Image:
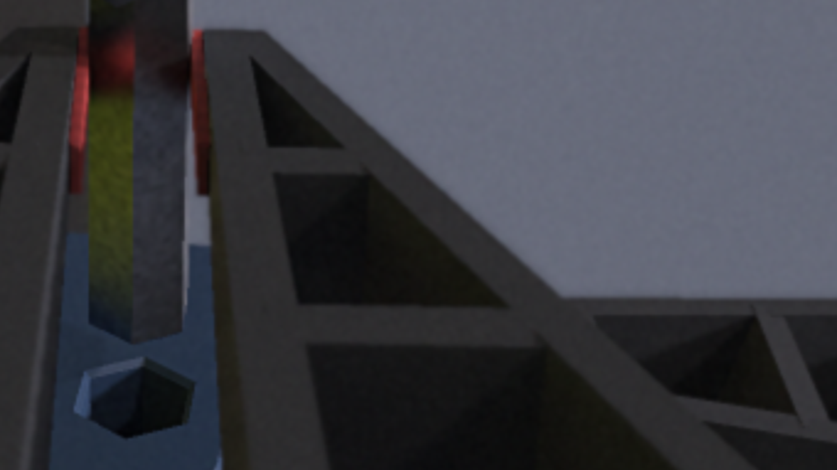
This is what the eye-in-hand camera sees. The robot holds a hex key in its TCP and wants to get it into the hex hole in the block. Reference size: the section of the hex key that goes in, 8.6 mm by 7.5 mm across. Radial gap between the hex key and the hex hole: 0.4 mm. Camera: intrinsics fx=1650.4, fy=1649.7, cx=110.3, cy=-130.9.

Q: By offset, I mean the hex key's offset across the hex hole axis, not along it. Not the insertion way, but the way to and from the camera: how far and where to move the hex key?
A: 2.0 mm closer to the camera
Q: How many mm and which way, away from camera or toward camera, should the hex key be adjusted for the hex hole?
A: 2.0 mm toward the camera.
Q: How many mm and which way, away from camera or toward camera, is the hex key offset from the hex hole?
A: 2.0 mm away from the camera.
